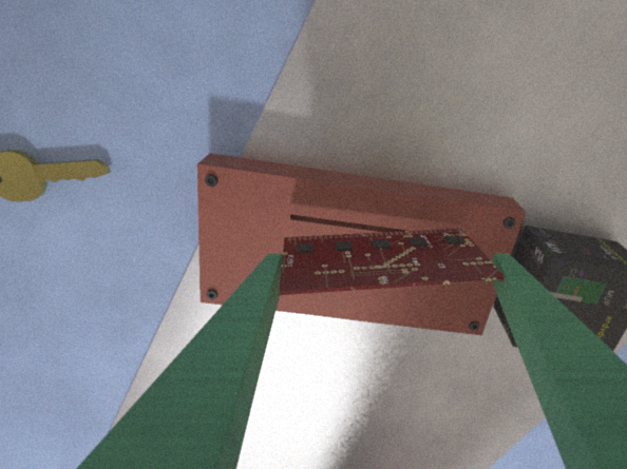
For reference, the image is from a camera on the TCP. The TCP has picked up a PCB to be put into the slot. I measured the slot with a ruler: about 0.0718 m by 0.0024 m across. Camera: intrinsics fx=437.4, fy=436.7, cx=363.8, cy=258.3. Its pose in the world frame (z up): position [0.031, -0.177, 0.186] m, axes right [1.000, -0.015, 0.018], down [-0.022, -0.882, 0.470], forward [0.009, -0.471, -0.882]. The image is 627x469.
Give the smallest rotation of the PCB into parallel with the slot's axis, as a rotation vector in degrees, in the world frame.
[3, -6, 0]
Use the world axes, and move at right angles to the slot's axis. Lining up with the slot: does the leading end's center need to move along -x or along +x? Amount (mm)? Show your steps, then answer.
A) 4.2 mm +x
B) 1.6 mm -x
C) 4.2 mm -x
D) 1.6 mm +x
Move right ≈ 1.6 mm, along [1.00, 0.09, 0.00]
Move farther from the camera ≈ 0.4 mm, along [0.09, -1.00, 0.00]
x: 1.6 × 1.0 + 0.4 × 0.09 = 1.6 mm
Final answer: D
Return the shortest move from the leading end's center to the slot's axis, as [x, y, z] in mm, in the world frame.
[1.6, -0.2, 0.0]
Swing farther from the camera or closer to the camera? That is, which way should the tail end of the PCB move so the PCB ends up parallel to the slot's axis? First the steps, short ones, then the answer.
Leading end at (374, 234)
30 mm back along its center line: (387, 266)
If it were straight, that would be at (377, 271)
The difference has a component of 3.8 px closer to the camera
At about 2.57 px/mm, that's 3.8 / 2.57 = 1.5 mm
Its tail end leans asin(1.5 / 30) = 3° that way, so its leading end points farther from the camera
Final answer: Farther
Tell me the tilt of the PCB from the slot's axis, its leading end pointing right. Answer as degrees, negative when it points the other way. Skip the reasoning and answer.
-7
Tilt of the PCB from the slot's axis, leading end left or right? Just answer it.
Left
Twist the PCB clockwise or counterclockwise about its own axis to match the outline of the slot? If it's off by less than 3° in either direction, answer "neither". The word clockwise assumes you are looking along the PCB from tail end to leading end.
Clockwise
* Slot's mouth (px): (377, 228)
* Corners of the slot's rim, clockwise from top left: (292, 214), (461, 237), (459, 242), (291, 219)
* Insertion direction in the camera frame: [-0.02, -0.47, 0.88]
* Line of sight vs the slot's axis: 24°
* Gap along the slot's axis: 5.7 mm
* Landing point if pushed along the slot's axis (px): (373, 228)
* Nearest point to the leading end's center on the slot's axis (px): (378, 234)
